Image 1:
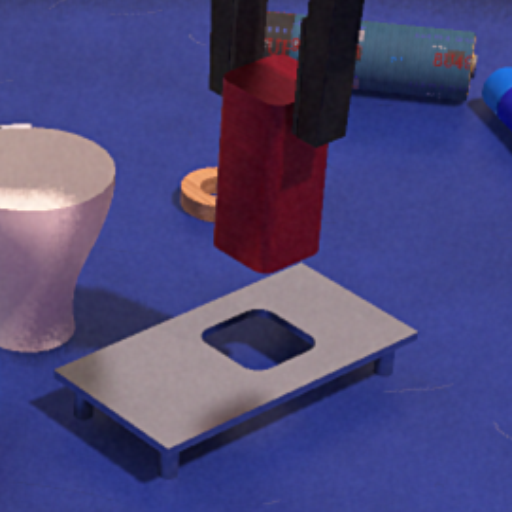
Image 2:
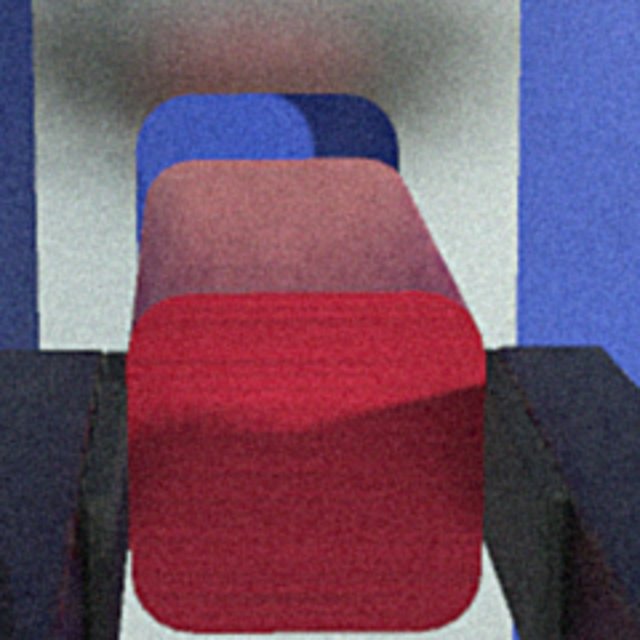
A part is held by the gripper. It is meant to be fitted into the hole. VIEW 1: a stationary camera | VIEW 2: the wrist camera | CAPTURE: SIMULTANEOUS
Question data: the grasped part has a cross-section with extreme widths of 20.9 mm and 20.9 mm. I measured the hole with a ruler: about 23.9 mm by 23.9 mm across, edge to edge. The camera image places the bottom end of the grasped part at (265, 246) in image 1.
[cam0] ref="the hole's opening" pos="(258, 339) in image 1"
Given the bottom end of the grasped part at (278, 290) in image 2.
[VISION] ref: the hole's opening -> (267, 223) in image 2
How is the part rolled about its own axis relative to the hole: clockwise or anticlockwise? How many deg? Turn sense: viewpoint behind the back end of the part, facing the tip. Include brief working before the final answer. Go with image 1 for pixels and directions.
Across its tip, its midline runs from (237, 229) to (294, 263)
Matched to the hole, that would run from (237, 229) to (294, 263)
So it's rolled about 0°
Answer: 0°
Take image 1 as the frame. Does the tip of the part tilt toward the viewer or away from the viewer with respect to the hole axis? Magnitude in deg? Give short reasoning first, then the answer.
Tip at (265, 246)
30 mm back along its center line: (274, 138)
If it were straight, that would be at (274, 138)
The difference has a component of 0.2 px toward the viewer
At about 1.95 px/mm, that's 0.2 / 1.95 = 0.1 mm
Its back end leans asin(0.1 / 30) = 0° that way
Answer: 0°
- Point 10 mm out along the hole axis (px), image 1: (260, 305)
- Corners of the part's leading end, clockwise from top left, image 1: (206, 242), (267, 216), (325, 250), (263, 277)
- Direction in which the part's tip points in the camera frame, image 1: [-0.01, 0.80, 0.60]
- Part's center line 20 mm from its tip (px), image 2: (288, 354)
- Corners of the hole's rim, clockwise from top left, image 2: (134, 95), (399, 92), (398, 350), (138, 352)
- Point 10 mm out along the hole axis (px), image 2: (271, 246)
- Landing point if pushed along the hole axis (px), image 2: (268, 223)
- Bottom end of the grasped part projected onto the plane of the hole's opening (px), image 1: (258, 339)
